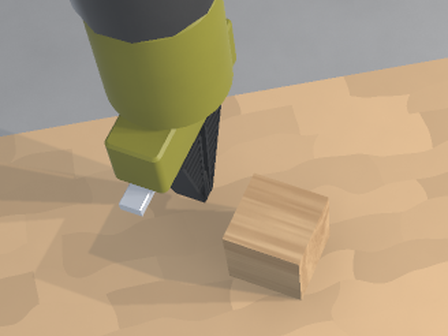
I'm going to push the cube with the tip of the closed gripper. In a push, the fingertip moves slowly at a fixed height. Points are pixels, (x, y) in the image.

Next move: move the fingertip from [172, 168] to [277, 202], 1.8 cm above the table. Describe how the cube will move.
It slides, and turns clockwise by about 25° (seen from above).
